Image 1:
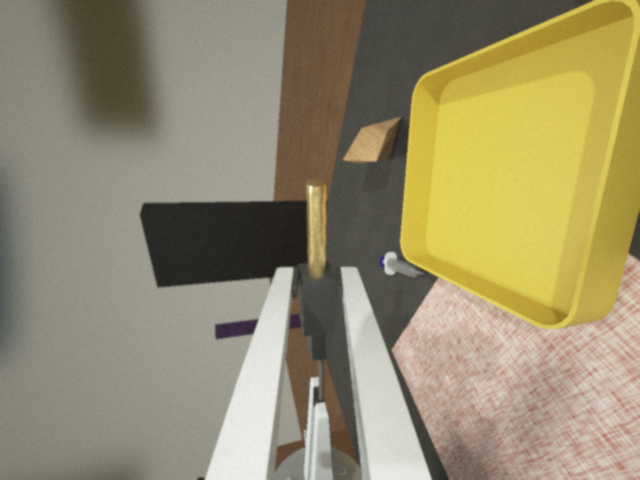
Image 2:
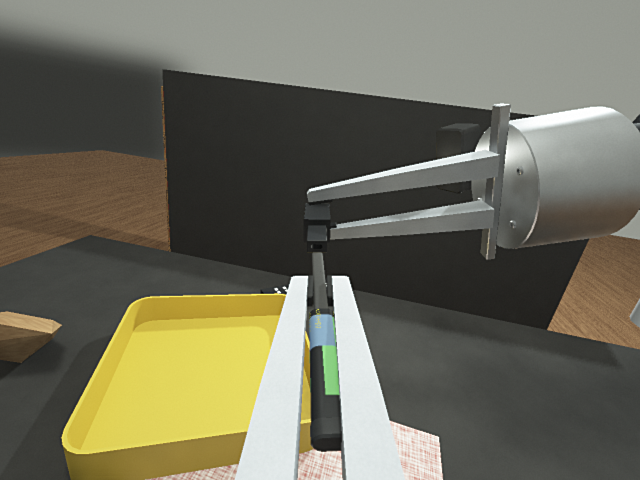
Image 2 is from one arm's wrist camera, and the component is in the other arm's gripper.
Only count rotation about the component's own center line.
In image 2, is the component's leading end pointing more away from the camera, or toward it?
toward

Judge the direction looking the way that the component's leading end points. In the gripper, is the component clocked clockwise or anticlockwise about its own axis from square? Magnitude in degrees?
anticlockwise, 10°

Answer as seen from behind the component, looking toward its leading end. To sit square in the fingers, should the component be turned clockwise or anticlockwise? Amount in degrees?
clockwise, 10°

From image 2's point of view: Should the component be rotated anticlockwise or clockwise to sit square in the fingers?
anticlockwise

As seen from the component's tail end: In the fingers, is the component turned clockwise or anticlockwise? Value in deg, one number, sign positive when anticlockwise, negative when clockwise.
10
